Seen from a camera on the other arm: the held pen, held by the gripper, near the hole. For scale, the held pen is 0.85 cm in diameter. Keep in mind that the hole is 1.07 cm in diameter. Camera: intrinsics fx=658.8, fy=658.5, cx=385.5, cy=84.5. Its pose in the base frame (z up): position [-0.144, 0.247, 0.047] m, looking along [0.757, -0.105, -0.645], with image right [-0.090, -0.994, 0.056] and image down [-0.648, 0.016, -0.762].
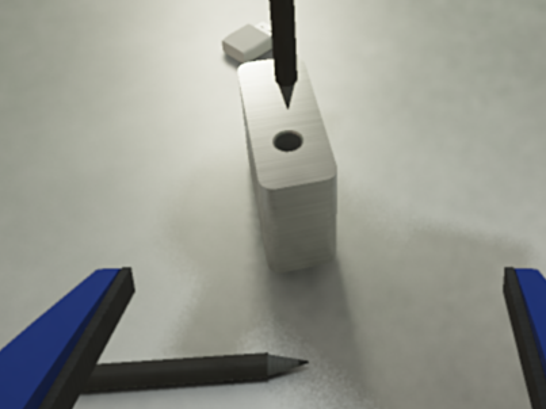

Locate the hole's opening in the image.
(288, 140)

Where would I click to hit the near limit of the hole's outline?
(288, 150)

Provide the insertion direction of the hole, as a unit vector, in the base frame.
[0.00, 0.00, -1.00]

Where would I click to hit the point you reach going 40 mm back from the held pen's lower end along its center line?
(282, 21)

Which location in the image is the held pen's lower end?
(287, 108)

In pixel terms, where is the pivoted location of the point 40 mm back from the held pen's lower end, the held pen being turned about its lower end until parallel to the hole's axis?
(283, 21)

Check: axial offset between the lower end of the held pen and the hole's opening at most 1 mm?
no

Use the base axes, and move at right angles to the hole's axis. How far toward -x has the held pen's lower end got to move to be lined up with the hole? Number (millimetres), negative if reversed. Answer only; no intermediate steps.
1

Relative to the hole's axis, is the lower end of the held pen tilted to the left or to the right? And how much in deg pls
right, 0.1°

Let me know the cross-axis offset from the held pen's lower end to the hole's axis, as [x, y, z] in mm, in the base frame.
[-0.8, 0.5, 0.0]

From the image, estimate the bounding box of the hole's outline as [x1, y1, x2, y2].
[274, 131, 301, 150]

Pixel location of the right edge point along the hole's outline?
(301, 139)

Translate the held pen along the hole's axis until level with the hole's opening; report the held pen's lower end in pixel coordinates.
(289, 139)

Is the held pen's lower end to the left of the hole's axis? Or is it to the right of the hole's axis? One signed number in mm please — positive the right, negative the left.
1

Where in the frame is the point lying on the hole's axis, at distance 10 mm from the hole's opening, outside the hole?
(287, 122)

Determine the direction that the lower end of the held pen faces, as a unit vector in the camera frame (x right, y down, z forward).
[-0.05, 0.76, 0.65]

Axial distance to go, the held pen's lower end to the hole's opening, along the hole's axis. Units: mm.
16 mm
